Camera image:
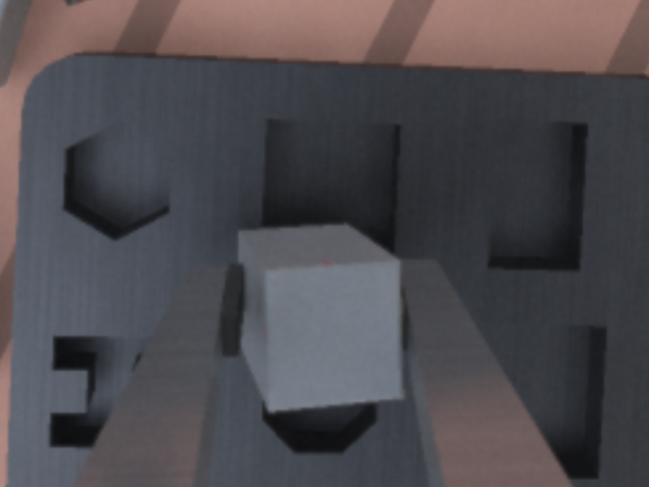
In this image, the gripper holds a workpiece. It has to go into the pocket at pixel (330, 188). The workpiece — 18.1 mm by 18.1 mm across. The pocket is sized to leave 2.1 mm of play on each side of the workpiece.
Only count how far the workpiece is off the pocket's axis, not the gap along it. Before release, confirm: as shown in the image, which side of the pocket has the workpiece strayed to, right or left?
Left
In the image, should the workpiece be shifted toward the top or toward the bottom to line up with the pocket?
Toward the top
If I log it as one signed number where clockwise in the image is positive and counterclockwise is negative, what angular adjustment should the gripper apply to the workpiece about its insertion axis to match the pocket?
3.7°
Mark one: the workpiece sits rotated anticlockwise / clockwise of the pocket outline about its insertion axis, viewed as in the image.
anticlockwise
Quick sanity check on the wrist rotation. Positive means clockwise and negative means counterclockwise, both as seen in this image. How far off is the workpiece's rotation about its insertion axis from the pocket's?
-3.7°
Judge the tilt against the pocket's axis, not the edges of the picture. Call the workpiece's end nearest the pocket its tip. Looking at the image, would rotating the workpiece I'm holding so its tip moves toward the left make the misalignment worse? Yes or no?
Yes
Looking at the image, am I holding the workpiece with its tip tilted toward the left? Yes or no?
Yes
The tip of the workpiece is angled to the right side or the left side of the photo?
It is angled to the left side.
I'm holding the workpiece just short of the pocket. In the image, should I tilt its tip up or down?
Up
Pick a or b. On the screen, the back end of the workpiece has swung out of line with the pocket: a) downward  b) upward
b
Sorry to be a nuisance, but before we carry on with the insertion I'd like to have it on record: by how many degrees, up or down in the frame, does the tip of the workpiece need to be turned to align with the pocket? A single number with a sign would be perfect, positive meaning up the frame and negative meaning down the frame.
+4.6°
